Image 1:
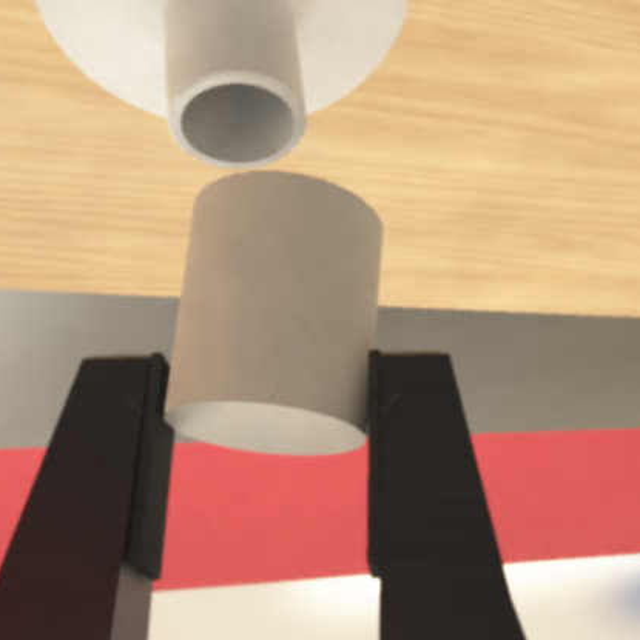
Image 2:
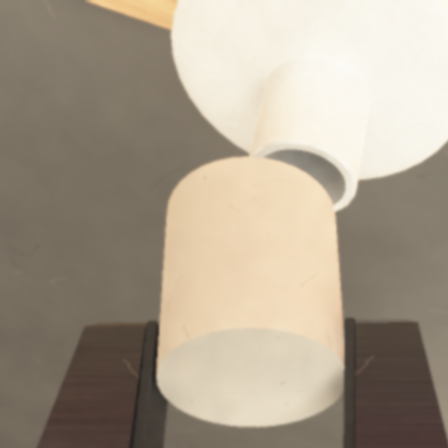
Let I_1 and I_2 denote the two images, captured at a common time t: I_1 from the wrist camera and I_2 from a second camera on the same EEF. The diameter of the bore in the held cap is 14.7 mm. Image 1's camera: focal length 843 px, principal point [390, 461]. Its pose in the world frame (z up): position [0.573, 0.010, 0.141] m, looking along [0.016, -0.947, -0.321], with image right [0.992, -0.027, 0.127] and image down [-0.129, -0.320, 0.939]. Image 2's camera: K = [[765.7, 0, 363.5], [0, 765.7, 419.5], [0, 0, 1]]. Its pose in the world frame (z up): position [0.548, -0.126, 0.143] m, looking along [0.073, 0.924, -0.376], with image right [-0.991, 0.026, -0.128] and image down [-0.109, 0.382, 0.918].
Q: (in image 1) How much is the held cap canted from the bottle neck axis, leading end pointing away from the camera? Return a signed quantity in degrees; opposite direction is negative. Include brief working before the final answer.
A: If it were straight, the held cap would be seen about 55° from end-on
It's seen about 62° from end-on
Its back end leans 62 - 55 = 7° further from the camera, so its leading end points nearer to the camera
Final answer: -7
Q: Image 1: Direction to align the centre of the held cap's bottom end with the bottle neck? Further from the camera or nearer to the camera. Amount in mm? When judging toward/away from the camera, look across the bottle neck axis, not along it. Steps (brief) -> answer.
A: Image 1: leading end at [289, 221], bottle neck at [238, 125]
Image 2: leading end at [252, 219], bottle neck at [301, 181]
Let g be the gap along the axis, d the offset away from image 1's camera, and s the offset to the right in image 1
s ≈ 3.9 mm
In image 1 it looks 8.6 mm out along the axis: 0.75 g + 0.66 d - 0.02 s = 8.6
In image 2 it looks 5.0 mm out along the axis: 0.78 g - 0.61 d + 0.08 s = 5.0
Solving: g = 8.6 mm, d = 3.3 mm
Final answer: 3.3 mm nearer
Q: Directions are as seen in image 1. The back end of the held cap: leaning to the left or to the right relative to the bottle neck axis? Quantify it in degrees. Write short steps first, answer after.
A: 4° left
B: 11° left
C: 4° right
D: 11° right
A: Leading end at [289, 221]
20 mm back along its center line: [267, 423]
If it were straight, that would be at [310, 415]
The difference has a component of 43.6 px to the left
At about 11.38 px/mm, that's 43.6 / 11.38 = 3.8 mm
Its back end leans asin(3.8 / 20) = 11° that way, so its leading end points to the right
Final answer: B
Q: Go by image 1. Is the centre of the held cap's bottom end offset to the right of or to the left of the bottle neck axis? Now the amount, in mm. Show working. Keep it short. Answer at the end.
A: Leading end at [289, 221], bottle neck at [238, 125]
Gap along the axis ≈ 8.6 mm
Pushed straight on, it lands at [282, 147]
Its miss has a component of 41.4 px to the right
Scale that way ≈ 10.49 px/mm
Offset = 41.4 / 10.49 = 3.9 mm
Final answer: 3.9 mm right
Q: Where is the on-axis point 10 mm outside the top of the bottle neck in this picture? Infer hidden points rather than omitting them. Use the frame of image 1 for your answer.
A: [246, 215]
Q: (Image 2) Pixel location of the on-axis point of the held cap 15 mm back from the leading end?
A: [253, 333]
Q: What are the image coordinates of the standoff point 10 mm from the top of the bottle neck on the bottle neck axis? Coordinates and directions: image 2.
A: [287, 253]
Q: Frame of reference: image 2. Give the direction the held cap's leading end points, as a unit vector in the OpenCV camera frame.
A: [-0.07, -0.88, 0.47]
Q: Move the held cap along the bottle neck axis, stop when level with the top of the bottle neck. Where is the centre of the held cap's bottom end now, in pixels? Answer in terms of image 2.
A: [266, 156]
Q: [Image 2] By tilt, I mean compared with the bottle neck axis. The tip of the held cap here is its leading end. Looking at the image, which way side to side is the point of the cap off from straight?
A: Left
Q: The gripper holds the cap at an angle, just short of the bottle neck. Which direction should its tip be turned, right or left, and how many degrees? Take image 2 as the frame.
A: Right, 10 degrees
